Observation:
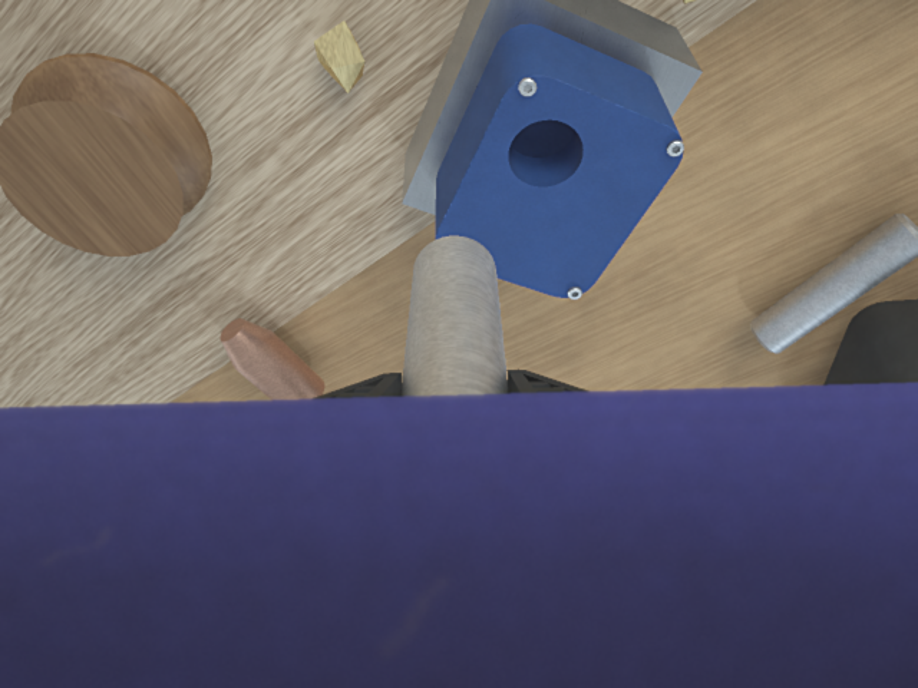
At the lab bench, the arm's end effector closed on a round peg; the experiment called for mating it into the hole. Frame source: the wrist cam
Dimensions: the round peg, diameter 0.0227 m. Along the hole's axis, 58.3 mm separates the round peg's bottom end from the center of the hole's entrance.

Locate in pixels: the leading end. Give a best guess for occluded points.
(454, 270)

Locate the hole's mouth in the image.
(545, 154)

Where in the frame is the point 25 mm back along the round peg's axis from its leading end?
(454, 317)

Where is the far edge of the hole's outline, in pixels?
(547, 186)

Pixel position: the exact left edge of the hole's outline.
(508, 159)

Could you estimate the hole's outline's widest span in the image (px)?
76

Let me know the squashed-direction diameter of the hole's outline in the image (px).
65

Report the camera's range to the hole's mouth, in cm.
25.2 cm

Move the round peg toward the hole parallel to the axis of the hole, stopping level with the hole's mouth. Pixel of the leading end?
(452, 160)

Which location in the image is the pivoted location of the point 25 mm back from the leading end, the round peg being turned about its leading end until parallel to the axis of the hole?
(455, 333)

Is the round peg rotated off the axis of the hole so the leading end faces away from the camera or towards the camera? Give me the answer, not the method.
Away

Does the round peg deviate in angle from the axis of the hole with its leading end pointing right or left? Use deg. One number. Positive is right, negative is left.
-1

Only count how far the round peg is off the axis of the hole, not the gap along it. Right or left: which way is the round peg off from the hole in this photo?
It's off to the left.

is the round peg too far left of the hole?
yes

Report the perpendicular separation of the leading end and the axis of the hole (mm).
30.8
